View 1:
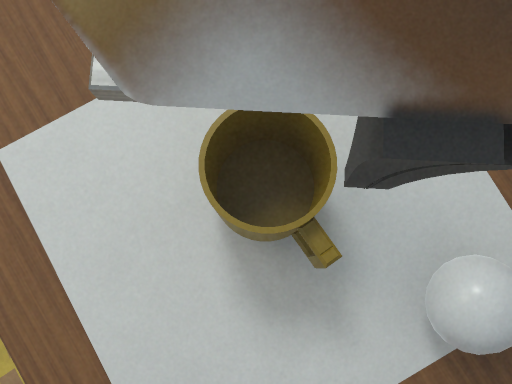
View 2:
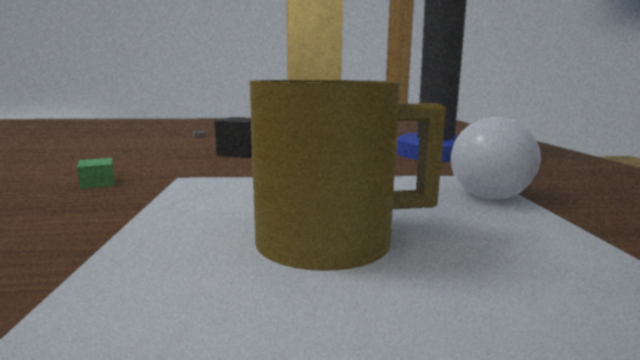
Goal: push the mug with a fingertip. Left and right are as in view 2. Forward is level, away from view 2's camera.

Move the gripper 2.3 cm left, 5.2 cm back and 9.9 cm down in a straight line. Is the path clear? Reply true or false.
false
